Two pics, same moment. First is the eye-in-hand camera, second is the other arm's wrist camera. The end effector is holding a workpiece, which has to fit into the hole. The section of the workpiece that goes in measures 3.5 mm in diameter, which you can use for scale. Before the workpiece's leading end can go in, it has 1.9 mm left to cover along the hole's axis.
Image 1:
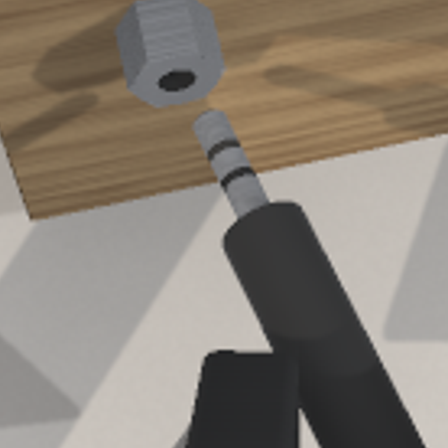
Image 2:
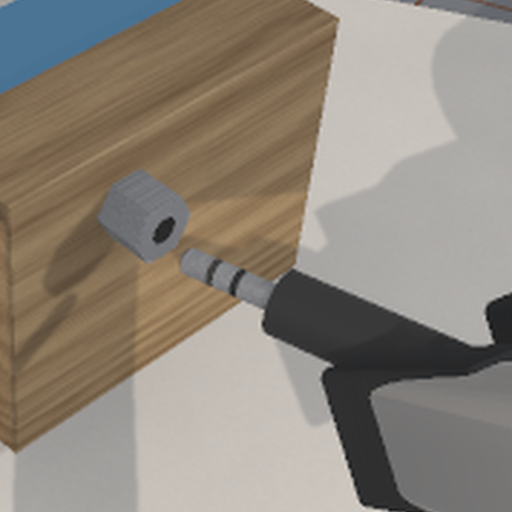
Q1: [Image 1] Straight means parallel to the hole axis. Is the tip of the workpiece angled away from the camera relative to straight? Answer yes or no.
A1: yes
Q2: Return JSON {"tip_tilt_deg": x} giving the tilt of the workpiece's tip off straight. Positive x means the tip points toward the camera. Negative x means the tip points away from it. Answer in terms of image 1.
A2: {"tip_tilt_deg": -3}
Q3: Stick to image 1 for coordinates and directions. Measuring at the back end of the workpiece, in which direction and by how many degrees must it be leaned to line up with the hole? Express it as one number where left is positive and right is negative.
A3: +11°
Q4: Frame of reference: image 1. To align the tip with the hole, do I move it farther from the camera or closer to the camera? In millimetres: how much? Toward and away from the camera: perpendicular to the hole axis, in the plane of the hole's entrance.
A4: closer, 5 mm
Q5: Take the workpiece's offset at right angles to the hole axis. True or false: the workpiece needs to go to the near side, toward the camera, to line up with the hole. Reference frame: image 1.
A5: True
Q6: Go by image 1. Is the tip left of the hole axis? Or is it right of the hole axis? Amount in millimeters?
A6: right, 2 mm
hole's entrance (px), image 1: (177, 80)
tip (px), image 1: (207, 117)
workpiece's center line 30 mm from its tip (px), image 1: (332, 366)
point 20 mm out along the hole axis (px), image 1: (219, 262)
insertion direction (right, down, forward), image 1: [-0.23, -0.89, 0.40]
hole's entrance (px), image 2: (163, 230)
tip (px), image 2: (184, 259)
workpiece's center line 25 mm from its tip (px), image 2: (361, 337)
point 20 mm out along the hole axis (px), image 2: (284, 317)
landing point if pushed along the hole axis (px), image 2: (174, 251)
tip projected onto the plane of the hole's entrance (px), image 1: (203, 101)
